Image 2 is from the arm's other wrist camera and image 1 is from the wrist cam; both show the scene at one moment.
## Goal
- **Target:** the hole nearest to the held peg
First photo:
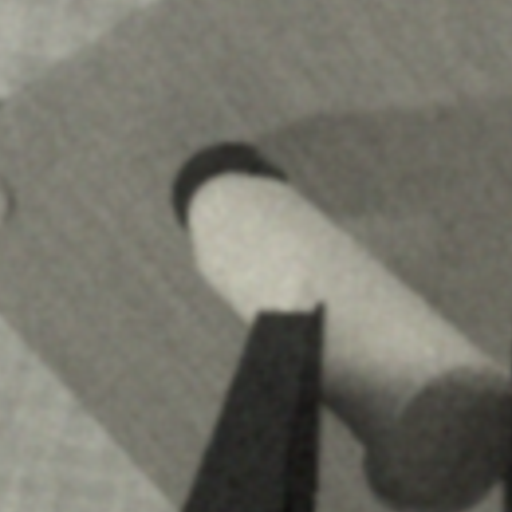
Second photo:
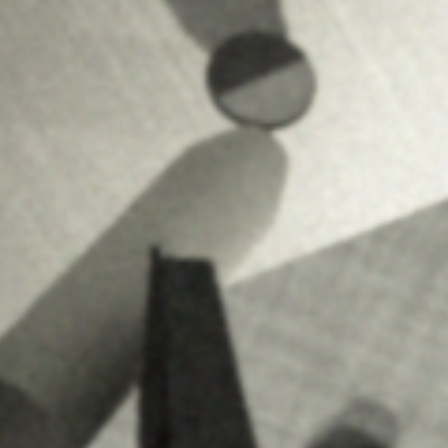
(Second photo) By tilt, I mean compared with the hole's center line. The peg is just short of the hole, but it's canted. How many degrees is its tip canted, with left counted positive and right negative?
-16°

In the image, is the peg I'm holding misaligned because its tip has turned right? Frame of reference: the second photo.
Yes

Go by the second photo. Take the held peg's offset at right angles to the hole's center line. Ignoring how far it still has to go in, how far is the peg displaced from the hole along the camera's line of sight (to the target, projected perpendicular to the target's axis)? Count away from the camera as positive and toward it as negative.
+2.8 mm

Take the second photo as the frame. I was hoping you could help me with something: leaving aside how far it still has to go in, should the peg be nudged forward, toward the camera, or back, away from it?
forward

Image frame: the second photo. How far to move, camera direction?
2.8 mm toward the camera.

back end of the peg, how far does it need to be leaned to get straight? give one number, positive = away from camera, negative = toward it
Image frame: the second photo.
-6°

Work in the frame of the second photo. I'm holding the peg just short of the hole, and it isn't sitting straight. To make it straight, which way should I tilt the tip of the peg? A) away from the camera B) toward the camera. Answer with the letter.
A

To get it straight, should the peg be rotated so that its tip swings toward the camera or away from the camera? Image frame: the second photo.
Away from the camera

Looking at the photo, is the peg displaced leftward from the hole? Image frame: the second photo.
No
